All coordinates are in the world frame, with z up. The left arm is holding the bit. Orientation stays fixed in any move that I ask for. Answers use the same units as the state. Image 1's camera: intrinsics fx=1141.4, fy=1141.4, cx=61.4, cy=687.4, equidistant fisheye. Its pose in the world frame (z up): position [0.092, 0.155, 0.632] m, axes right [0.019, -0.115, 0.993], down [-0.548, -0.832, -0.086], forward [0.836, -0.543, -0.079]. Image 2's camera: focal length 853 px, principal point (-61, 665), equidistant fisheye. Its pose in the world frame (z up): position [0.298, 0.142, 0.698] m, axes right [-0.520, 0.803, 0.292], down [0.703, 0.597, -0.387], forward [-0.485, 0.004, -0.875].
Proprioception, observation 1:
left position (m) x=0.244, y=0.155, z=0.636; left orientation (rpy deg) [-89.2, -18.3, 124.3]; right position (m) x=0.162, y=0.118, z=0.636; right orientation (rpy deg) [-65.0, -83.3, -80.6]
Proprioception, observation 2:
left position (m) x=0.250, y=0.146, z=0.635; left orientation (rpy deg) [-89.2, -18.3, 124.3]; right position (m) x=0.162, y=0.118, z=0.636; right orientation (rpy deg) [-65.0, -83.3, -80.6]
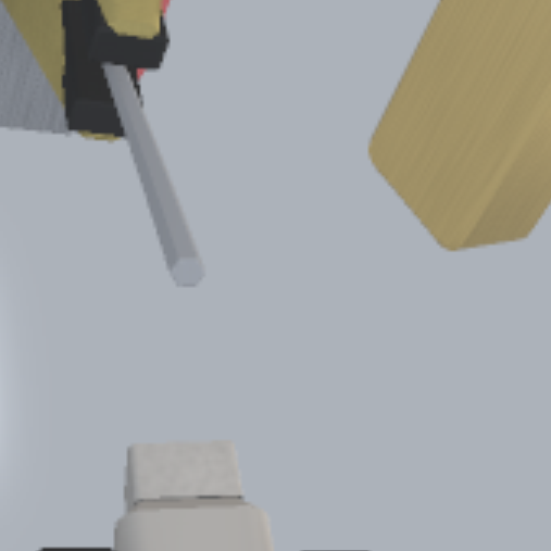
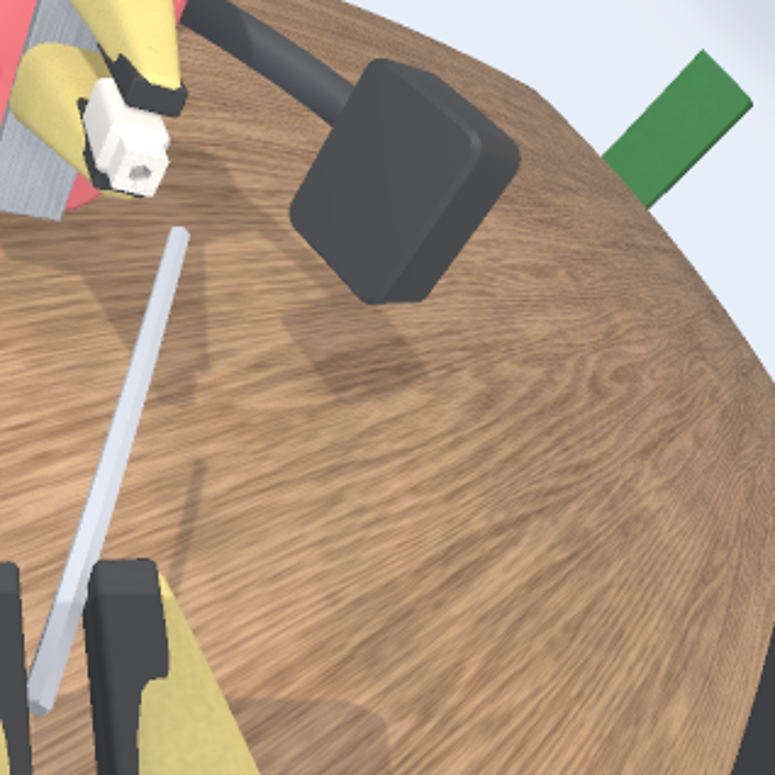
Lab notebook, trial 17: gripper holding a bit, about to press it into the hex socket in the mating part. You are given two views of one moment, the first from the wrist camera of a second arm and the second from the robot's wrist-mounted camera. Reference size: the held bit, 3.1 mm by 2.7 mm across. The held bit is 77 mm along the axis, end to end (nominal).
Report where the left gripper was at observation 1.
x=0.244, y=0.155, z=0.636
